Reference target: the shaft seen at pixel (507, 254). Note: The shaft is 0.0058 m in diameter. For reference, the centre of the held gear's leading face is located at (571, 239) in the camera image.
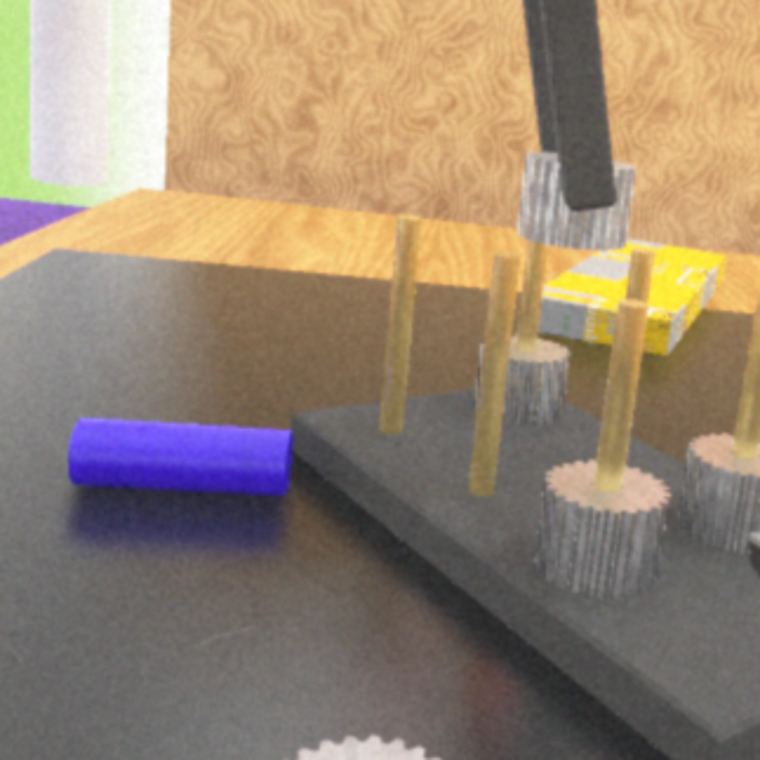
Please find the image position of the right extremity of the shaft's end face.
(520, 256)
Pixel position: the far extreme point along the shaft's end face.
(507, 252)
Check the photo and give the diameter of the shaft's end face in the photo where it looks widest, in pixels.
27
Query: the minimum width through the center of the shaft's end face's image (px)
5
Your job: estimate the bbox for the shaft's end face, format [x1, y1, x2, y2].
[493, 251, 520, 257]
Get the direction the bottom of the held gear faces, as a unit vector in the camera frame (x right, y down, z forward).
[-0.13, 0.96, 0.24]
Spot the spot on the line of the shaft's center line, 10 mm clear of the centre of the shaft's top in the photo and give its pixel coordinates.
(512, 209)
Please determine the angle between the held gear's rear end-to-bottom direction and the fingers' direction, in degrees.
13.6
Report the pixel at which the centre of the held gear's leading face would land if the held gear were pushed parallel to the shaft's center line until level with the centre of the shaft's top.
(570, 250)
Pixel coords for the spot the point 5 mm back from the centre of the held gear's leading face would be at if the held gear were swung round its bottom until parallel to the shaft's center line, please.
(574, 217)
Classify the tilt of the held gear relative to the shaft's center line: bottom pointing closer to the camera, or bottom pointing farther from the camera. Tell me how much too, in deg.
0.0°
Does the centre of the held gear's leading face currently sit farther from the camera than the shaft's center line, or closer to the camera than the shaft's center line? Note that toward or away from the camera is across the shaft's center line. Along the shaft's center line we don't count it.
Farther
